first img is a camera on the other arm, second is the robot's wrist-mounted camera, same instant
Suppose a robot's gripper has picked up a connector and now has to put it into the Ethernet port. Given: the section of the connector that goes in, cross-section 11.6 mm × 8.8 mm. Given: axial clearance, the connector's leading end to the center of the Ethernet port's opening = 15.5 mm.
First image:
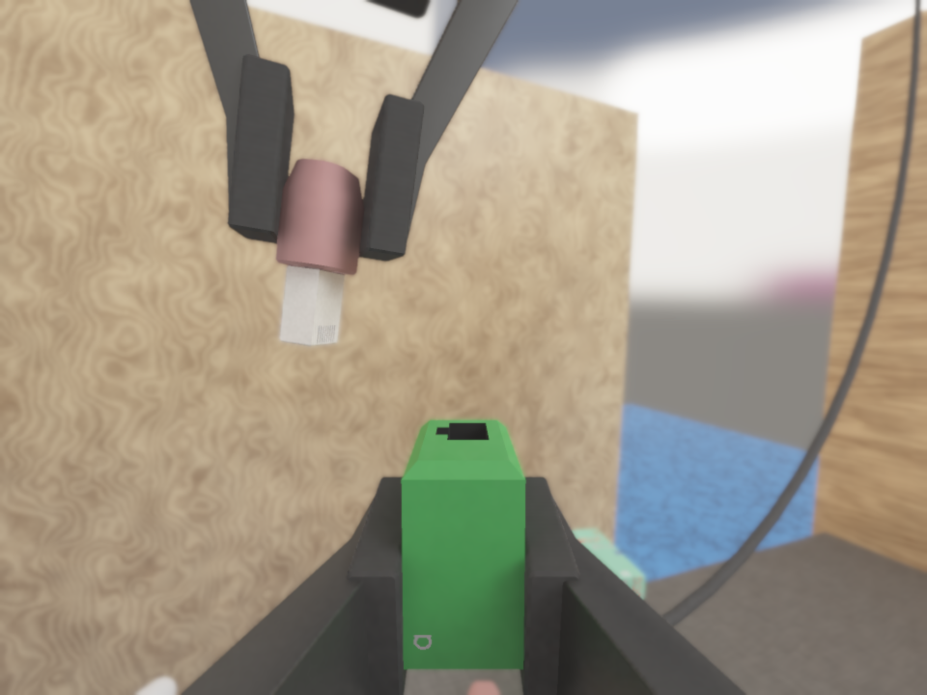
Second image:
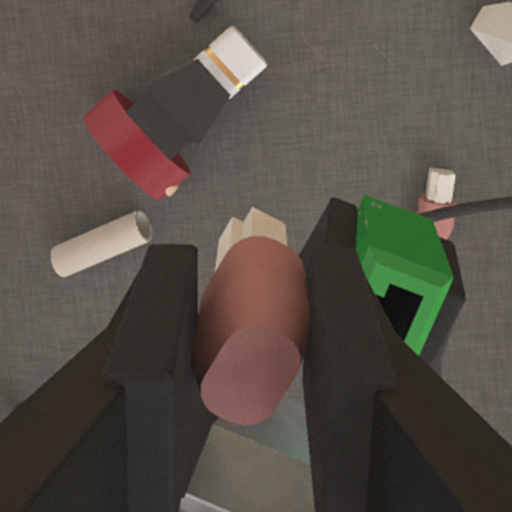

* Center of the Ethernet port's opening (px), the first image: x=467, y=430
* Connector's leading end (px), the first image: x=310, y=342
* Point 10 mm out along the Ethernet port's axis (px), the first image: x=467, y=377
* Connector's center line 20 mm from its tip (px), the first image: x=320, y=244
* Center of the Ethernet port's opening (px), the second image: x=395, y=315
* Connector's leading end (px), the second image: x=253, y=241
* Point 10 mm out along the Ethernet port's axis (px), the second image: x=400, y=345
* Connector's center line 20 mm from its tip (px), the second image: x=251, y=306
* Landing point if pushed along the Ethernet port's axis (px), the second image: x=263, y=208
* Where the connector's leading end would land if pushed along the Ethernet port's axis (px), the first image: x=312, y=416
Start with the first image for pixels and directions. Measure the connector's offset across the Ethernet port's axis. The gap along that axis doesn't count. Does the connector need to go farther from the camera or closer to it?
Closer to the camera, by 16.7 mm.
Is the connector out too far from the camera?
Yes
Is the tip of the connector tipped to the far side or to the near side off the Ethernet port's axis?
Far side
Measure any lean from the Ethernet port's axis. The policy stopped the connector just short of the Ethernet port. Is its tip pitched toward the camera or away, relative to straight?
Its tip is pitched away from the camera.
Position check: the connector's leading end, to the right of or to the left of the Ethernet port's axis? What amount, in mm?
30.0 mm left
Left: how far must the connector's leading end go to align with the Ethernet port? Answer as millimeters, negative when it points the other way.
-30.0
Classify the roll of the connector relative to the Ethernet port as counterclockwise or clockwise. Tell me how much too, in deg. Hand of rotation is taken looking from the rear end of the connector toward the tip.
10 deg clockwise
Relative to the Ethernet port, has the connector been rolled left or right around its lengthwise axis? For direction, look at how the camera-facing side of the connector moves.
Left
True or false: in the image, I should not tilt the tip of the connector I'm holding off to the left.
True
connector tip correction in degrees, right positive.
8
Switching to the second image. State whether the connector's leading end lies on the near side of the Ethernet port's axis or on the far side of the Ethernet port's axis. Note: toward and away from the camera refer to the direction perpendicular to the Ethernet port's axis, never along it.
Near side
